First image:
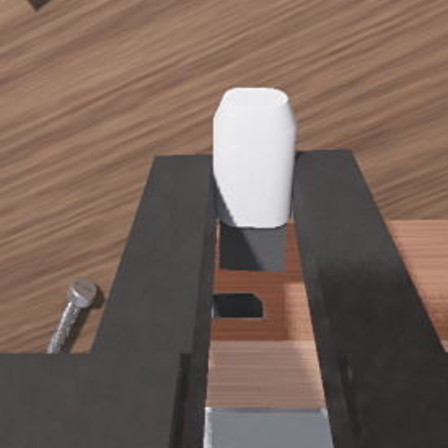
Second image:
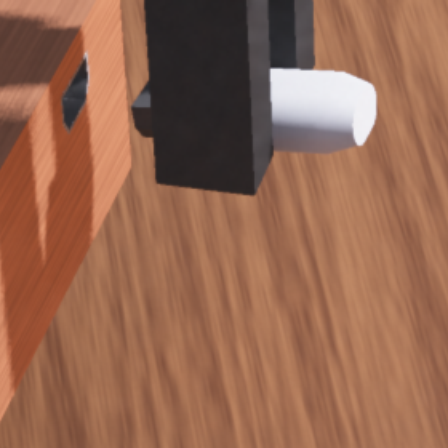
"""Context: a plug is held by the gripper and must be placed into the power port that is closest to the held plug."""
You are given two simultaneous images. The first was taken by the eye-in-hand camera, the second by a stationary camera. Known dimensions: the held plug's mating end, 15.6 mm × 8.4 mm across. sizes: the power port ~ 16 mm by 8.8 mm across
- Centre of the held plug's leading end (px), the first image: [251, 258]
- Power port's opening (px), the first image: [232, 305]
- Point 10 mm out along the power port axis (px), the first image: [229, 272]
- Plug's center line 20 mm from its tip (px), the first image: [252, 191]
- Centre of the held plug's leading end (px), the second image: [147, 103]
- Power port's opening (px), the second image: [75, 96]
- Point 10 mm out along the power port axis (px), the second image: [124, 101]
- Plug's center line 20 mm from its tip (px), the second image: [243, 108]
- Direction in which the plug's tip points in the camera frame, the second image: [-0.95, -0.08, 0.31]
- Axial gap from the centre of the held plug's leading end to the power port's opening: 17 mm
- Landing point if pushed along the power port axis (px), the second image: [65, 93]
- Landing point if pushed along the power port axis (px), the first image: [254, 316]
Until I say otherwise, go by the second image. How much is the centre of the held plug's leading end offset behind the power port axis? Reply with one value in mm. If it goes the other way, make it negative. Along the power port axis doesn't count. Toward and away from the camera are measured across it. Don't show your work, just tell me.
-7
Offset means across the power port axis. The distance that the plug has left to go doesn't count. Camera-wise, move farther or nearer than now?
Farther
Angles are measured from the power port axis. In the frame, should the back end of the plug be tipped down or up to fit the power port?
down
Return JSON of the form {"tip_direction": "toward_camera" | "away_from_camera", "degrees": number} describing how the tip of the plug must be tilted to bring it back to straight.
{"tip_direction": "toward_camera", "degrees": 7}
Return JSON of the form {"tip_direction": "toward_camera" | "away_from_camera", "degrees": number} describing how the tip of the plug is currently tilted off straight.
{"tip_direction": "away_from_camera", "degrees": 7}
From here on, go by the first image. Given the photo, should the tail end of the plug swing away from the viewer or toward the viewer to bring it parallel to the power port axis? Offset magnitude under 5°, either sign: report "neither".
Away
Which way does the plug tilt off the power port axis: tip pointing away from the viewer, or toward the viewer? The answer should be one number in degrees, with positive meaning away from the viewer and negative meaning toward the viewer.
7
